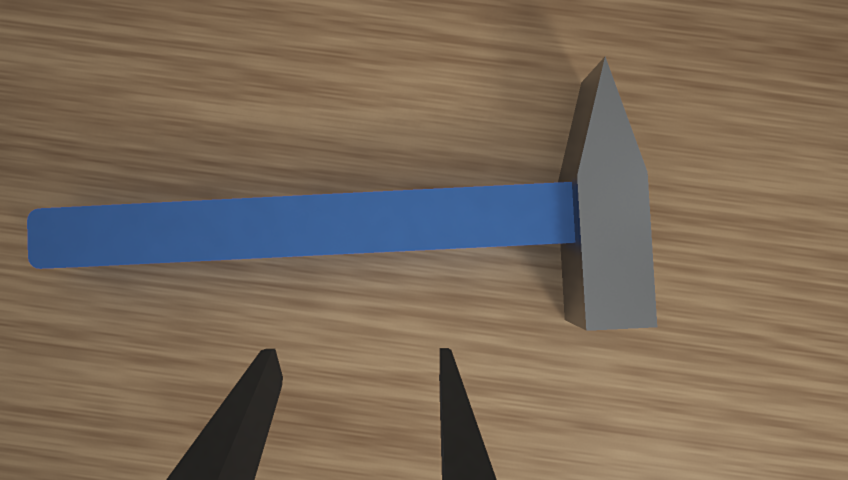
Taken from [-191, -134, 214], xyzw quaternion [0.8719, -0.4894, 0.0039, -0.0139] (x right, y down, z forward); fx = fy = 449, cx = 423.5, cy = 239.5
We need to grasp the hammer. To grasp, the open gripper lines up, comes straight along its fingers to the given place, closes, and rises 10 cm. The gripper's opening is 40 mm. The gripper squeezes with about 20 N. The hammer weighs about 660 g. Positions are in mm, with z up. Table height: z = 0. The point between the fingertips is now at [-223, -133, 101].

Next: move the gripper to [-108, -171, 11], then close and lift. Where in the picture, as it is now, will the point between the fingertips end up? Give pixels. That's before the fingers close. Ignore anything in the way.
[593, 139]

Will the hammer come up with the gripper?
Yes.

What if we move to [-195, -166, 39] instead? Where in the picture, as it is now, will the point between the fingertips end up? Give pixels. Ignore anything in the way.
[494, 304]

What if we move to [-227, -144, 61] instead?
[397, 360]

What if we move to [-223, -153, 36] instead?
[426, 349]

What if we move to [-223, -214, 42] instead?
[563, 436]

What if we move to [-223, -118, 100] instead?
[308, 330]
